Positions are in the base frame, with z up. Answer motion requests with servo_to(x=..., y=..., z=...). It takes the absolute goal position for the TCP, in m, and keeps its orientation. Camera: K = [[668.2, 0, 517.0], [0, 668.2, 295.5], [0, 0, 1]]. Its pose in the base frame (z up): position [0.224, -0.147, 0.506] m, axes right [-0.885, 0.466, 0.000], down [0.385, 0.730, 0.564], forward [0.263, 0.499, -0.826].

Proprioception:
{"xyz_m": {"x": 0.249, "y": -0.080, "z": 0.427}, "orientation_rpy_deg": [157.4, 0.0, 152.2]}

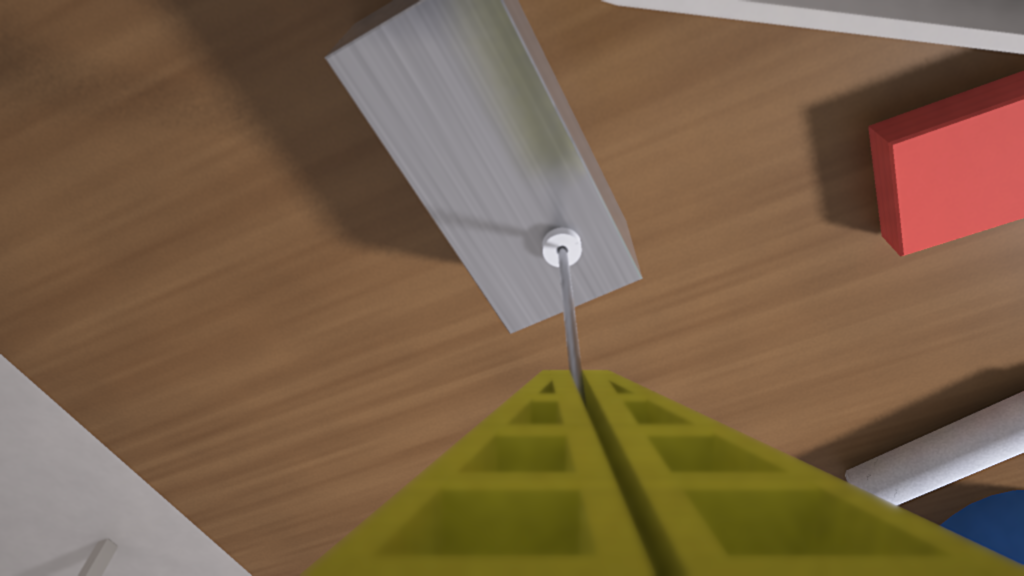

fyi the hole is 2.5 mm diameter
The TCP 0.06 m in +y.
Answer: servo_to(x=0.249, y=-0.020, z=0.427)
